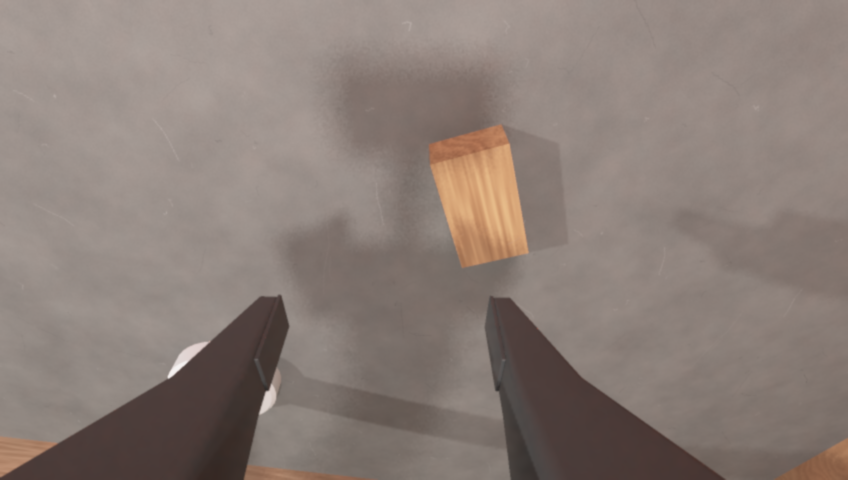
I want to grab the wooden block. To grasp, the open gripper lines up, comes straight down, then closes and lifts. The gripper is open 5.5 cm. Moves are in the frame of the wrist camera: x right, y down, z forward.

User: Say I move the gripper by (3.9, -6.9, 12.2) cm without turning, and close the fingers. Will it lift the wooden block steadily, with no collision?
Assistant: Yes.

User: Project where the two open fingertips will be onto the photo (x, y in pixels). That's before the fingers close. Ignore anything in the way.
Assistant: (425, 152) and (522, 153)

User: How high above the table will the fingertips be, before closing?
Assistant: 1.1 cm

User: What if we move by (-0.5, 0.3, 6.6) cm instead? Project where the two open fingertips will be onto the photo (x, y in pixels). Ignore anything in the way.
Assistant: (324, 291) and (451, 292)

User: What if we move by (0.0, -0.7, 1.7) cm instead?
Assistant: (303, 278) and (478, 279)

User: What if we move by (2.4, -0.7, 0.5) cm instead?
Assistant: (376, 282) and (567, 283)

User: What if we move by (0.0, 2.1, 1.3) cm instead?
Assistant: (299, 371) and (480, 371)

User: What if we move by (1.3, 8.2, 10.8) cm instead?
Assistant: (377, 430) and (480, 430)

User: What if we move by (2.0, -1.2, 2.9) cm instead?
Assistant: (372, 261) and (532, 262)

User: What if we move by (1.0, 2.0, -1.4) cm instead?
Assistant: (310, 402) and (538, 401)

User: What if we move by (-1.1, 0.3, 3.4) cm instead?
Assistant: (286, 302) and (441, 303)
